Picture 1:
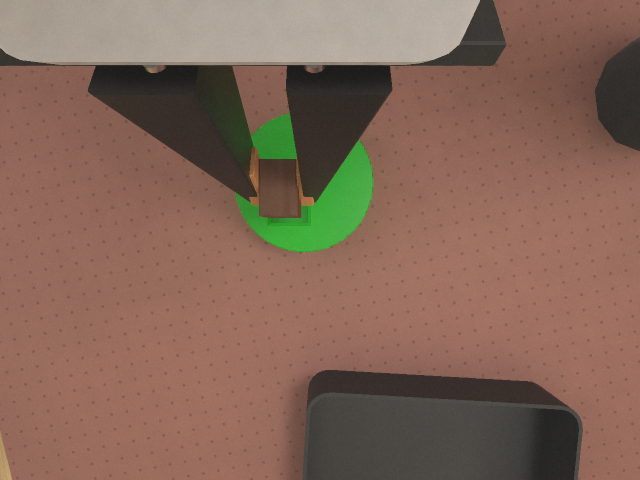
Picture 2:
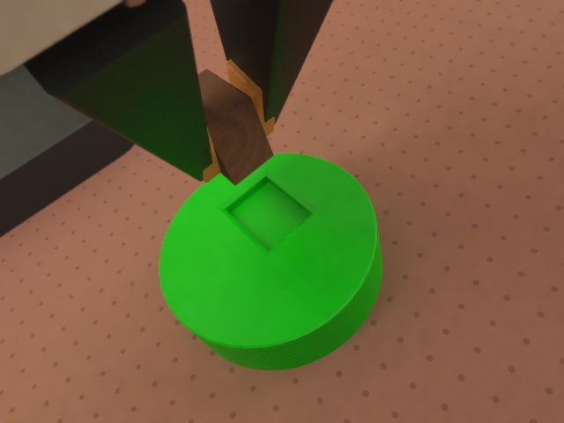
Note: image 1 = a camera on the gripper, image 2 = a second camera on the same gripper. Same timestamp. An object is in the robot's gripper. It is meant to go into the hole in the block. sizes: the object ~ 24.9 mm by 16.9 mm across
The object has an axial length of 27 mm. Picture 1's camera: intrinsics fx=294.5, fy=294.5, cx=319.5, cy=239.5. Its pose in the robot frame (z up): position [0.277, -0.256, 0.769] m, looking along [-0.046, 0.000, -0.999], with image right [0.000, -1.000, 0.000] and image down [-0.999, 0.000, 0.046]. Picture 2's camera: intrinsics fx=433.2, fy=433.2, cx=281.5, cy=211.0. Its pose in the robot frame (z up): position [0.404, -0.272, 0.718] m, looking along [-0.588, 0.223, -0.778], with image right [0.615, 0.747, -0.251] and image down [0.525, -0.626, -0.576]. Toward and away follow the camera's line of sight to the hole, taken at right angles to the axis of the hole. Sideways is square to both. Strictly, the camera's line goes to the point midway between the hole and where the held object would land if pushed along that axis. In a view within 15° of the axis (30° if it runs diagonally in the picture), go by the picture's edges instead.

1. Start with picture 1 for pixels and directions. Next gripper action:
It's lined up and straight, so push it straight in.

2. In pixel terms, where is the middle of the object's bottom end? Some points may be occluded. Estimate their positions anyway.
[285, 194]

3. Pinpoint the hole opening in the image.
[289, 197]

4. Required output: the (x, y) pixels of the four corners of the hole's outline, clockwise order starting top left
[270, 172], [307, 172], [307, 222], [270, 222]

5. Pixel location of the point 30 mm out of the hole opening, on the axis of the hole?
[283, 192]

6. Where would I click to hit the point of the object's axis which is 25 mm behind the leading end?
[278, 188]

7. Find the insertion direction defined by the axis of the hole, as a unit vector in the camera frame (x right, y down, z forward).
[0.00, -0.05, 1.00]

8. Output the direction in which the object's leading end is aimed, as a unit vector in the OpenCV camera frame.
[0.00, -0.05, 1.00]

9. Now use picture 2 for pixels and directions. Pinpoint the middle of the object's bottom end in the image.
[235, 155]

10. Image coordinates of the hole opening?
[265, 208]

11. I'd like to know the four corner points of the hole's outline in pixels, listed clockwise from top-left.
[223, 206], [264, 172], [311, 210], [266, 248]

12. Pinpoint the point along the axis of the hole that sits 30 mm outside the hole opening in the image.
[242, 159]

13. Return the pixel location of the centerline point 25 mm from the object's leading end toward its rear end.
[207, 100]

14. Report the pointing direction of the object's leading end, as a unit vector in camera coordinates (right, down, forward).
[0.25, 0.58, 0.78]

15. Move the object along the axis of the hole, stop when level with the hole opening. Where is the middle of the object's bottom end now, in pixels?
[261, 208]

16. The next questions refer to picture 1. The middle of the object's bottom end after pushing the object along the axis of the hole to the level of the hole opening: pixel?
[291, 199]
